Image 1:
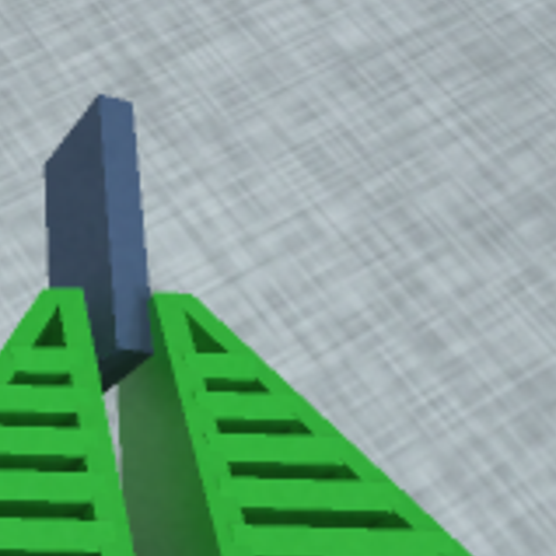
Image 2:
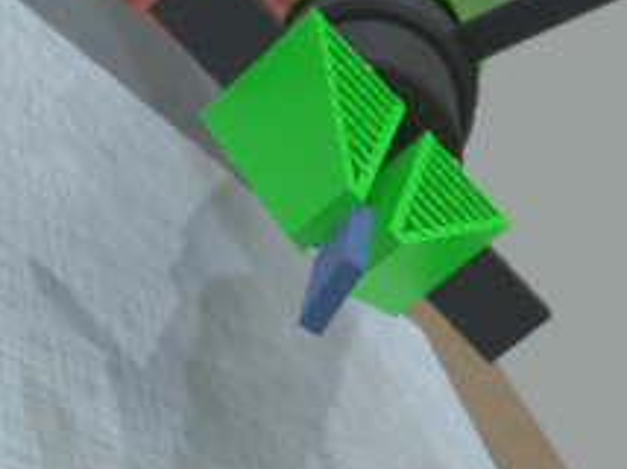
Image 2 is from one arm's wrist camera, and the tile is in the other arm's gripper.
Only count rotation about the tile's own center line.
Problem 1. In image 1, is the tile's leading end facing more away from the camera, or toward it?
Away
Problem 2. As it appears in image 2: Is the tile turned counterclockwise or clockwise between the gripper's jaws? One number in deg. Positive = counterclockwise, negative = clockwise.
15
